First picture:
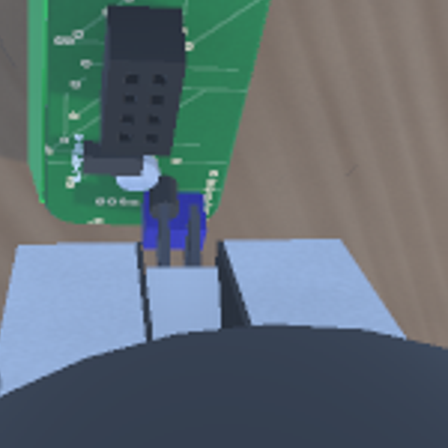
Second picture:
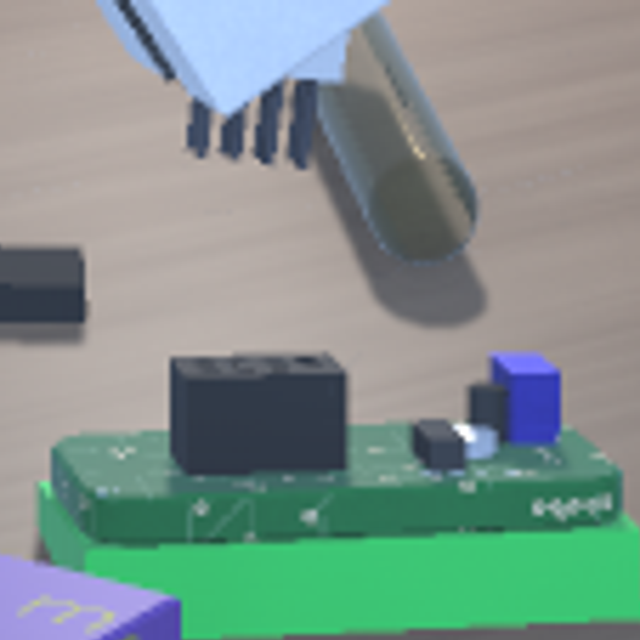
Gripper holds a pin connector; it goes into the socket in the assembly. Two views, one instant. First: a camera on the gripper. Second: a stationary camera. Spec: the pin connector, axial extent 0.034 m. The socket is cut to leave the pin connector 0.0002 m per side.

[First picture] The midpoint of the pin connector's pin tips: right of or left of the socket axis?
right
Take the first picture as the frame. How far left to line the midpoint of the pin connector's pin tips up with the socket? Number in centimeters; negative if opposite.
0.35
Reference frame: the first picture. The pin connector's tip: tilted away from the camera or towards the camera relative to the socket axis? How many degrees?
towards, 8°
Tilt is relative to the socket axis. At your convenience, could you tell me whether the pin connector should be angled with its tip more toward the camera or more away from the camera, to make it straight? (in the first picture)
Away
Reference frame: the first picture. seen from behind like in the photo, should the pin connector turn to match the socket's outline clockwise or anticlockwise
clockwise
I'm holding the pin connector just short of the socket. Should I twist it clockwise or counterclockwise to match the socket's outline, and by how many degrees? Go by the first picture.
Clockwise, 4 degrees.
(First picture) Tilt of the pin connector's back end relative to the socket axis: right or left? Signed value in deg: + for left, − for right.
2
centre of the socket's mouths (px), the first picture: (141, 110)
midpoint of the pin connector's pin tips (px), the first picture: (176, 229)
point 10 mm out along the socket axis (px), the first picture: (144, 168)
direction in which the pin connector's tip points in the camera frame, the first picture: [0.00, -0.93, 0.37]
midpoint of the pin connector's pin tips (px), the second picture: (246, 159)
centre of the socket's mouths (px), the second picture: (258, 364)
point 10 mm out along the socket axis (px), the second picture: (257, 265)
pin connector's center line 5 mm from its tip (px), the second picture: (253, 109)
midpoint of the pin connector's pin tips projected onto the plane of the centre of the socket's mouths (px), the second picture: (248, 357)
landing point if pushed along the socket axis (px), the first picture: (168, 109)
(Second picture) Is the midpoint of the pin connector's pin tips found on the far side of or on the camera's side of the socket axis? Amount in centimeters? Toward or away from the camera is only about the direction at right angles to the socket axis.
far side, 0.33 cm
